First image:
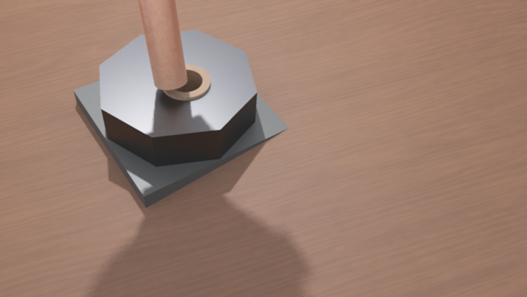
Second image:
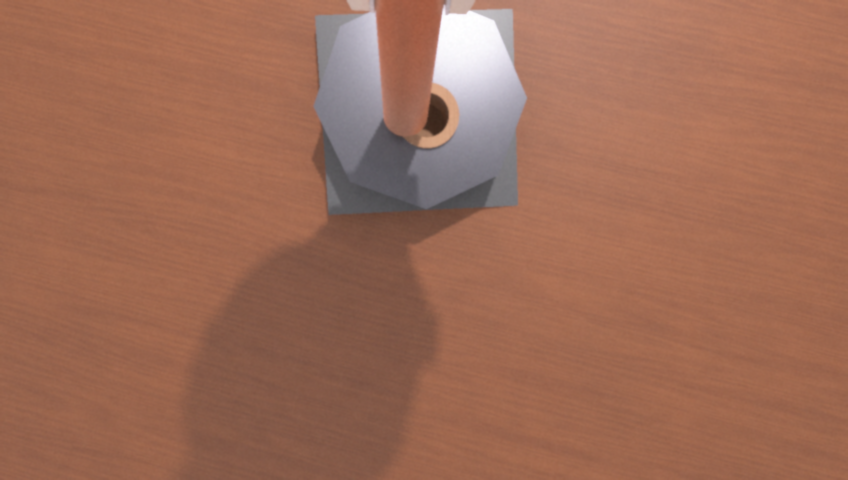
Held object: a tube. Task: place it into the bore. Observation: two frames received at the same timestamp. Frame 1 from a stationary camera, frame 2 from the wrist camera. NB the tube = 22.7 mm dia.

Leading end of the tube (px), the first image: [170, 81]
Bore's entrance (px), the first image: [185, 80]
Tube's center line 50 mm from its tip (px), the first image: [158, 11]
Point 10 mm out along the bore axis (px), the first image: [185, 69]
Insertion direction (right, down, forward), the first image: [-0.06, 0.66, 0.75]
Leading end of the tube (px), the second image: [405, 115]
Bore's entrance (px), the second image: [427, 114]
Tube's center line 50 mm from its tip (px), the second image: [407, 62]
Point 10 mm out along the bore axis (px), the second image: [428, 111]
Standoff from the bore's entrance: 5 mm
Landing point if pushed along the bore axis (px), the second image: [405, 117]
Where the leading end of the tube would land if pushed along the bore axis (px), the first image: [171, 87]

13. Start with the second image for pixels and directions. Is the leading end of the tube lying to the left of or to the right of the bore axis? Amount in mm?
Left, 12 mm

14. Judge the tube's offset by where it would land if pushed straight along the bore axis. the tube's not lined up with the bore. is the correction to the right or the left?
to the right

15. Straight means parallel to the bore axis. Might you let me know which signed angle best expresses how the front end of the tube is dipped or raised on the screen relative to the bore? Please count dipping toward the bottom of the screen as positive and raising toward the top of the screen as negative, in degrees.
+14.0°

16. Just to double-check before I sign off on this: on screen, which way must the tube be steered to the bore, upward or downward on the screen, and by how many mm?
Upward, 1 mm

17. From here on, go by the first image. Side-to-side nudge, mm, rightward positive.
10 mm
